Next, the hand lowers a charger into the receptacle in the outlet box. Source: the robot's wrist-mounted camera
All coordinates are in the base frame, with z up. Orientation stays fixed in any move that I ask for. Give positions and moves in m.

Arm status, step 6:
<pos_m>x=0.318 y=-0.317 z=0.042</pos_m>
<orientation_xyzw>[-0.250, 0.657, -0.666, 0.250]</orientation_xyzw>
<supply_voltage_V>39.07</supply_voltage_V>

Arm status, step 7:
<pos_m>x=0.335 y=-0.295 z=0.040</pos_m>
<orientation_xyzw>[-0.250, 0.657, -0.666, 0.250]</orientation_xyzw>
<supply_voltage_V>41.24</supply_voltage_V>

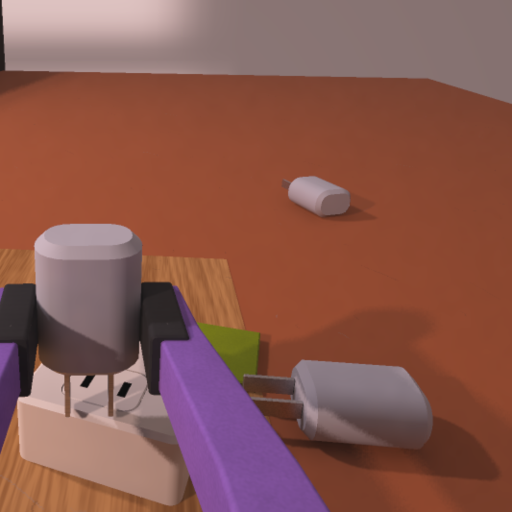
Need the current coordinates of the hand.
x=0.335 y=-0.295 z=0.040
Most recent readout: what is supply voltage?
41.24 V
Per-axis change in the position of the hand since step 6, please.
x=0.017 y=0.022 z=-0.002
